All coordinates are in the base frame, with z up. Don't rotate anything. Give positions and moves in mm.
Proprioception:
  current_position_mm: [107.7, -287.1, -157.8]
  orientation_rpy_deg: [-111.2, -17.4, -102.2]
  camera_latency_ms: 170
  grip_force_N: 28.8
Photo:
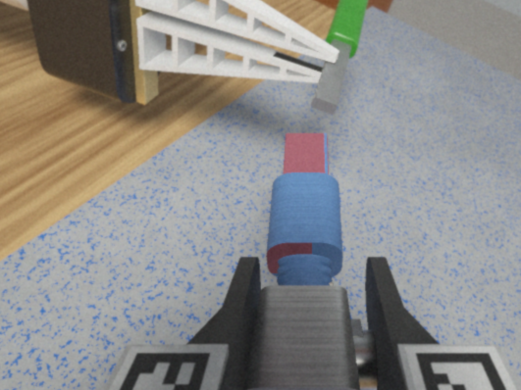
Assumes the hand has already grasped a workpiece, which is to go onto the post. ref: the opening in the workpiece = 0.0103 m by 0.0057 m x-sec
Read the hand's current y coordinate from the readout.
-287.1

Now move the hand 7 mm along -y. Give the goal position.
[107.7, -294.1, -157.8]
